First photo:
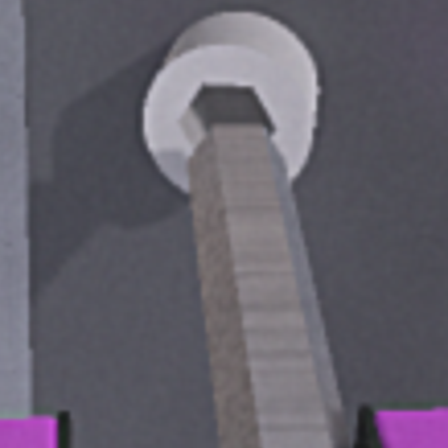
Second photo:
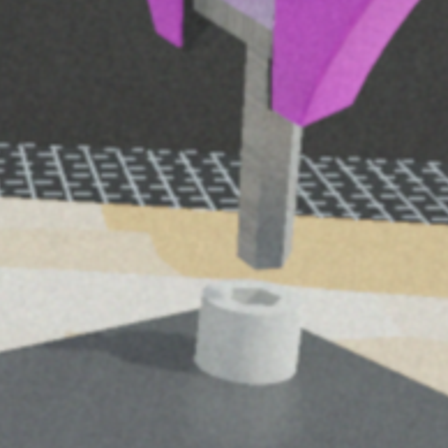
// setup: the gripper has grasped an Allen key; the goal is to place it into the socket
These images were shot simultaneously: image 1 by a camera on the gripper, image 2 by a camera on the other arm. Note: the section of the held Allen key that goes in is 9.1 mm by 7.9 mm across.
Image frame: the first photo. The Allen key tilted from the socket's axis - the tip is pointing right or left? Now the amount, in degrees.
left, 16°
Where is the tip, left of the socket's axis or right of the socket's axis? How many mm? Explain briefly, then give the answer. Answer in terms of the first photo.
Tip at (234, 156), socket at (226, 125)
Gap along the axis ≈ 7.3 mm
Pushed straight in, it lands at (242, 128)
Its miss has a component of 15.9 px right
Scale that way ≈ 10.28 px/mm
Offset = 15.9 / 10.28 = 1.5 mm
=> right, 1.5 mm
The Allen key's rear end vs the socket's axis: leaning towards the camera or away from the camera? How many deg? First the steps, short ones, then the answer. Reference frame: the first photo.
Tip at (234, 156)
30 mm back along its center line: (281, 421)
If it were straight, that would be at (189, 320)
The difference has a component of 79.2 px away from the camera
At about 12.66 px/mm, that's 79.2 / 12.66 = 6.3 mm
Its rear end leans asin(6.3 / 30) = 12° that way, so its tip points towards the camera
=> away, 12°
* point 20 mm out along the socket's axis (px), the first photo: (199, 211)
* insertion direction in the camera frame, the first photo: [0.20, -0.21, 0.96]
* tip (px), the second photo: (263, 256)
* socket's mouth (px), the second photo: (252, 296)
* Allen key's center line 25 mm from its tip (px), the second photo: (272, 127)
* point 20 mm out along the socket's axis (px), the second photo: (265, 178)
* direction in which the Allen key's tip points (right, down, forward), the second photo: [0.01, 0.77, 0.63]
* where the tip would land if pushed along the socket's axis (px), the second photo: (258, 299)
